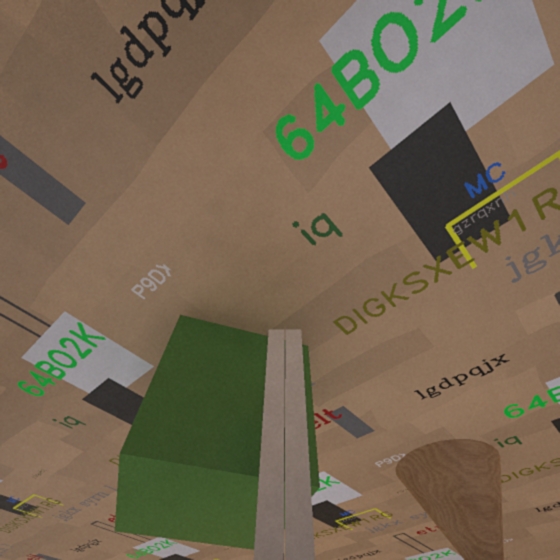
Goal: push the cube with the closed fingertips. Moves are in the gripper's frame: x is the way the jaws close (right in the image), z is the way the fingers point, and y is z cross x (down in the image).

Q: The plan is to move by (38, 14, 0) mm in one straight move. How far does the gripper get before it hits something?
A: All the way

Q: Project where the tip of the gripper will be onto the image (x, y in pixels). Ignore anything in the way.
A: (399, 371)

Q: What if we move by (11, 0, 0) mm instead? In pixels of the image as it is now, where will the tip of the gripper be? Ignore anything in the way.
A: (319, 341)
